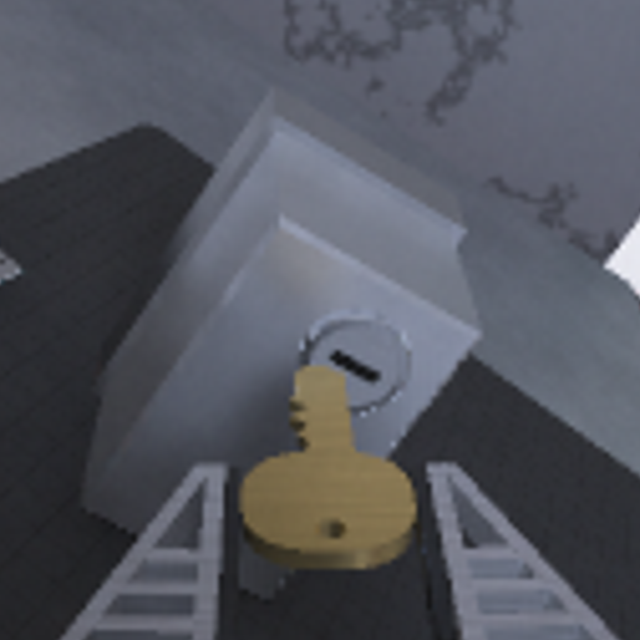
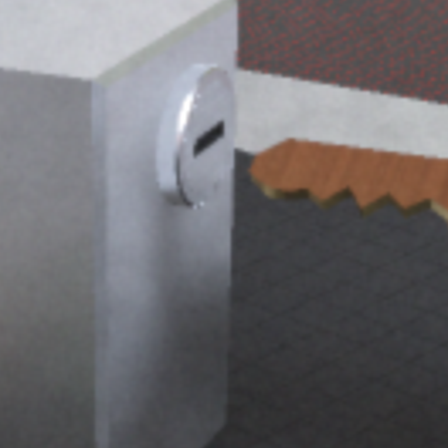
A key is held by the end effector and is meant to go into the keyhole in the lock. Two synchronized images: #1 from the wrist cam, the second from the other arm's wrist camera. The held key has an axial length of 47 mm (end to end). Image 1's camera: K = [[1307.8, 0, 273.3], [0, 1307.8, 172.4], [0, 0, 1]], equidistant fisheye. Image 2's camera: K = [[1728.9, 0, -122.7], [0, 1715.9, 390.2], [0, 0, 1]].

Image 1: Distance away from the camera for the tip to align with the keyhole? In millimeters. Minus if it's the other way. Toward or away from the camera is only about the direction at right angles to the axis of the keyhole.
+5.4
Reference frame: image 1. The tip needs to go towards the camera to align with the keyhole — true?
No
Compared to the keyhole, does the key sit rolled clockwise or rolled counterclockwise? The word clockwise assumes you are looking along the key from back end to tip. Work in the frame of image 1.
Counterclockwise
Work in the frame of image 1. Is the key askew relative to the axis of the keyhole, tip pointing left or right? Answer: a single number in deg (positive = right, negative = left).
-1.1
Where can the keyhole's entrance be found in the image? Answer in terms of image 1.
x=354, y=367
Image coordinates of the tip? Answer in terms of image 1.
x=314, y=370
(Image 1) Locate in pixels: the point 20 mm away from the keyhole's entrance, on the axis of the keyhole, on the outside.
x=362, y=431
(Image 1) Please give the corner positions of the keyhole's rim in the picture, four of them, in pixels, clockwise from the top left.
x=335, y=348, x=381, y=374, x=373, y=385, x=327, y=359
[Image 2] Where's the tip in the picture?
x=254, y=167
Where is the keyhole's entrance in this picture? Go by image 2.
x=208, y=138
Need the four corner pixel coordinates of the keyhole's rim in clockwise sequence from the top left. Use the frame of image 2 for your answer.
x=194, y=140, x=223, y=118, x=223, y=136, x=193, y=158
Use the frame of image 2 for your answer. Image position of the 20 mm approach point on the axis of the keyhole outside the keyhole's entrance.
x=359, y=159
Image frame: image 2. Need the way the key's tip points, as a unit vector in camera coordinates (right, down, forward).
[-0.84, -0.20, 0.50]
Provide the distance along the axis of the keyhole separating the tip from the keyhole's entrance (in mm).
9.8 mm
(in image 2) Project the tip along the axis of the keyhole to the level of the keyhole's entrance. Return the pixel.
x=180, y=156
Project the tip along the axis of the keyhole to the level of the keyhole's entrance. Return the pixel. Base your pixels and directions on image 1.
x=312, y=341
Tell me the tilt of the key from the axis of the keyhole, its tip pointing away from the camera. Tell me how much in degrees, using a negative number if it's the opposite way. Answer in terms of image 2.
-1.4
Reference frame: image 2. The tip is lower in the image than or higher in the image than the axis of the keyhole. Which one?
Lower
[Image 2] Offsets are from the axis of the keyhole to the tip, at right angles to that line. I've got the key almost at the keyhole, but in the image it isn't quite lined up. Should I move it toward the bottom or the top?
top
